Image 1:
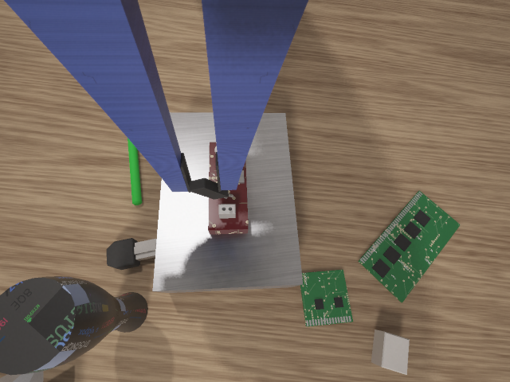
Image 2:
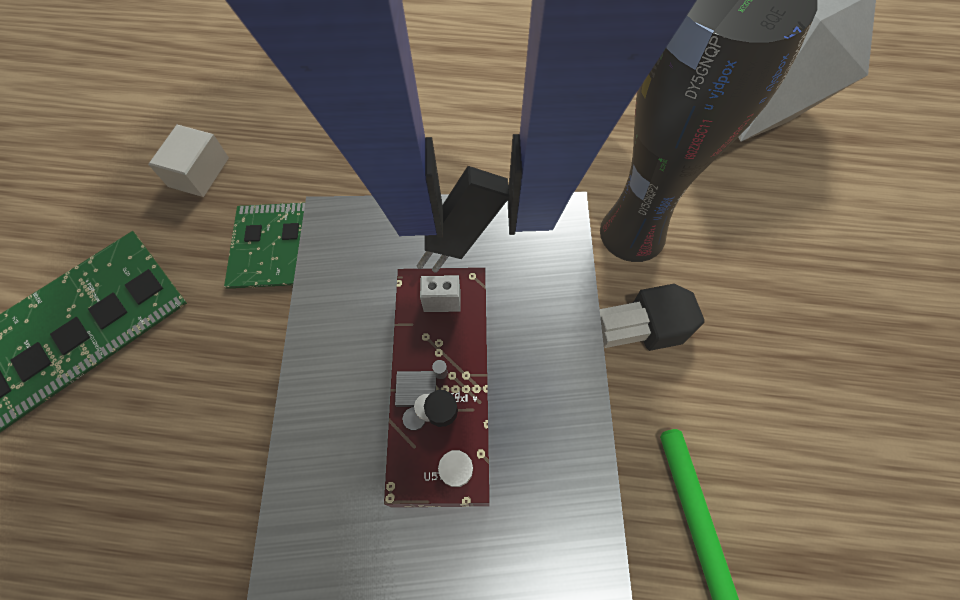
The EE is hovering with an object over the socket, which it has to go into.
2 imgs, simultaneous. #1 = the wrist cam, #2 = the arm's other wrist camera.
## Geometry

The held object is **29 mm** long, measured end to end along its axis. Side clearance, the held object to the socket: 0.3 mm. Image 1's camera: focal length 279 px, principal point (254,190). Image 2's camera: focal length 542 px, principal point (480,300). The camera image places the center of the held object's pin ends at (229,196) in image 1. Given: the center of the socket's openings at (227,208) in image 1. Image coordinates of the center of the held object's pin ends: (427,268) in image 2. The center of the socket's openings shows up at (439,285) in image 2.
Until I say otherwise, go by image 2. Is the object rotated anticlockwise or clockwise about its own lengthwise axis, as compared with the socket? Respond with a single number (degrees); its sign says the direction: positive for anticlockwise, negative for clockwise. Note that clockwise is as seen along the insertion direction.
+1
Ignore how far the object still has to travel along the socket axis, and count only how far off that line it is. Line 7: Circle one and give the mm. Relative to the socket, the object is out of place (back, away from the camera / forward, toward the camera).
Forward, toward the camera, 2 mm
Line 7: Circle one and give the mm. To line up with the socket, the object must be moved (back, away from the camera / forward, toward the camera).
Back, away from the camera, 2 mm
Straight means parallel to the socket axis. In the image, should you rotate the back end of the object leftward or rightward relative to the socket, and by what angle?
Leftward, 28°
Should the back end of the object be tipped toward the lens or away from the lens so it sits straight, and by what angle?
Toward the lens, 2°
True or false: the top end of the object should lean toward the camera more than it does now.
True
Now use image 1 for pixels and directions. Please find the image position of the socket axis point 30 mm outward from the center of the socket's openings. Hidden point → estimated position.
(225,188)
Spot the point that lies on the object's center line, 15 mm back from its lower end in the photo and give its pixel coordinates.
(213,191)
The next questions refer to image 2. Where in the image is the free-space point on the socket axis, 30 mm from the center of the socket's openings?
(426,214)
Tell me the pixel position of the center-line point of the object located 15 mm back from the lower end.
(456,227)
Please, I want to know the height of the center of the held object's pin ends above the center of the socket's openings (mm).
13
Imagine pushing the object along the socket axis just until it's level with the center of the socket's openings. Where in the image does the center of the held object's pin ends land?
(432,294)
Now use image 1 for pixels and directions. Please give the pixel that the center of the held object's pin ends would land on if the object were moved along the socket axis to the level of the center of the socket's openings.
(229,204)
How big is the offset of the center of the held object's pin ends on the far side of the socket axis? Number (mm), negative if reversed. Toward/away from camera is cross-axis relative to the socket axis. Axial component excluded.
+2
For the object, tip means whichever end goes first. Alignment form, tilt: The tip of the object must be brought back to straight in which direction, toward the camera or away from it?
The tip must be brought back 6° toward the camera.
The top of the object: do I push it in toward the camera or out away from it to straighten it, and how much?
Out away from the camera, 6 degrees
